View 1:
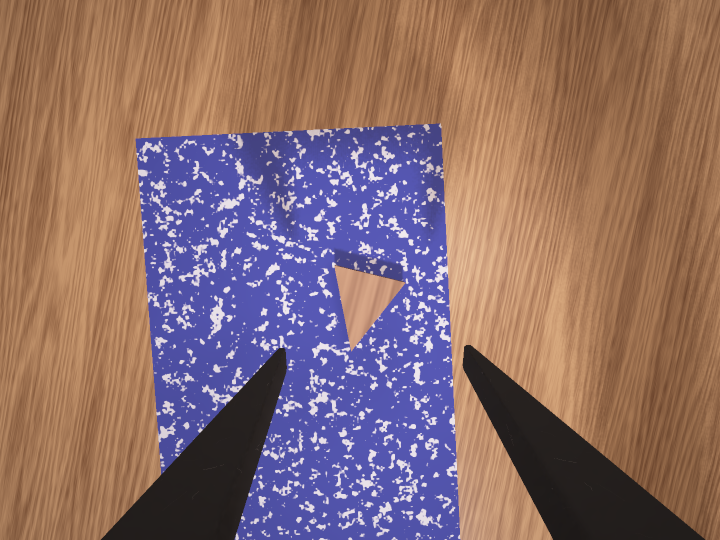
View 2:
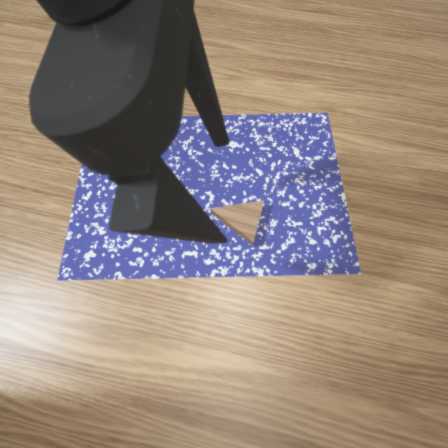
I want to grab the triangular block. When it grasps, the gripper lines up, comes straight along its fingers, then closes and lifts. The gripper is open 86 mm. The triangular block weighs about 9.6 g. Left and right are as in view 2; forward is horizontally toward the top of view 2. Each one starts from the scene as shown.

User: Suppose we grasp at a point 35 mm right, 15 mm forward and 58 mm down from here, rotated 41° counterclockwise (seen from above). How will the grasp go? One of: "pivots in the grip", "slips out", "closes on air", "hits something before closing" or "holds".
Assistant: closes on air

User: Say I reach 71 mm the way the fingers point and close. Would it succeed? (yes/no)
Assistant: yes

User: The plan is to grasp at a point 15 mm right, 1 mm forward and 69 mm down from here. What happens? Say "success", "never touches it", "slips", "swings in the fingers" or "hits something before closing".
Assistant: success
